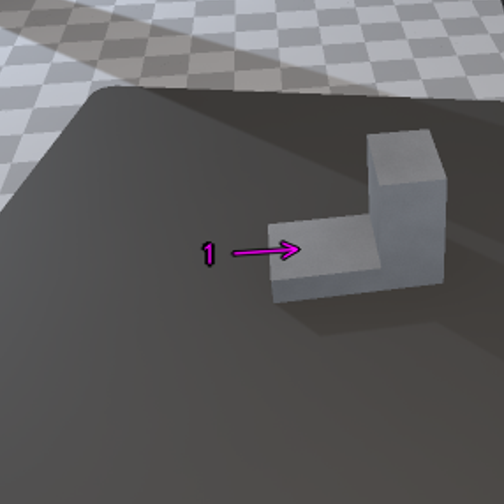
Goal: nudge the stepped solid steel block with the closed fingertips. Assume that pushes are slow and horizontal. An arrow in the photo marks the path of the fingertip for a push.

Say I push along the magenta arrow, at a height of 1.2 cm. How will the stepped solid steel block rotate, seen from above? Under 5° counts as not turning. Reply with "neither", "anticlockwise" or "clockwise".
neither
